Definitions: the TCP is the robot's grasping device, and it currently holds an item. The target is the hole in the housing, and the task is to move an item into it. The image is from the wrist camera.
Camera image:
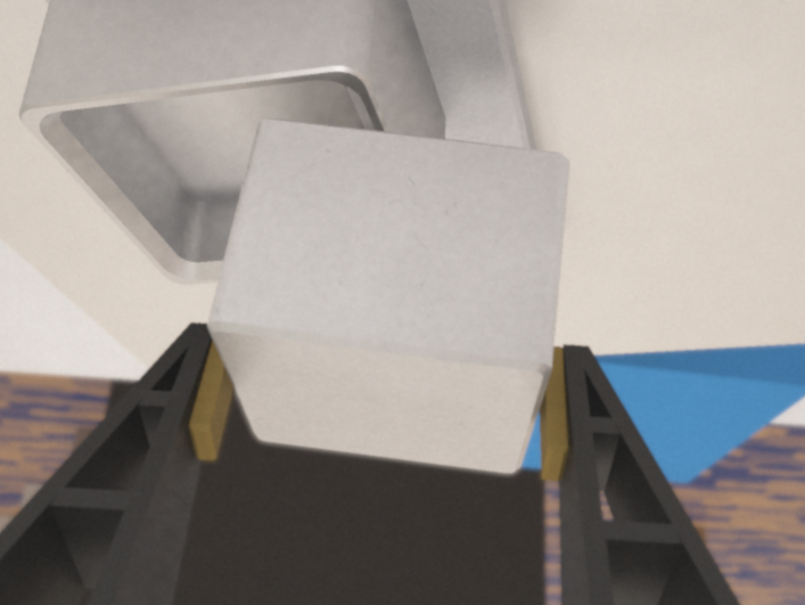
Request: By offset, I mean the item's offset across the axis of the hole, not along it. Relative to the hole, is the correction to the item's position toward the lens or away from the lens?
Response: Away from the lens
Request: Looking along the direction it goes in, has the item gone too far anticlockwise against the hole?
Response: No
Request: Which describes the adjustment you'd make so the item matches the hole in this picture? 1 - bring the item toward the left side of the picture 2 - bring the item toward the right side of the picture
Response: 1
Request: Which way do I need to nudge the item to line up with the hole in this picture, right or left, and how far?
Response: Left, 21.1 mm
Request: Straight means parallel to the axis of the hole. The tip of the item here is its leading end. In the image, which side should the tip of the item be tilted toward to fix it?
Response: Left
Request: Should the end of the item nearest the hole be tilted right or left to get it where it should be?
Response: left
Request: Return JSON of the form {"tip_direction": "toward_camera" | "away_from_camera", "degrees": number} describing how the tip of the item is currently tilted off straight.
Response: {"tip_direction": "toward_camera", "degrees": 2}
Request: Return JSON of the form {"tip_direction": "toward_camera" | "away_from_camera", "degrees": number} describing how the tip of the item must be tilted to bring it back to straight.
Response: {"tip_direction": "away_from_camera", "degrees": 2}
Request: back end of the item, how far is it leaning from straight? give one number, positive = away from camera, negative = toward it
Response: +2°
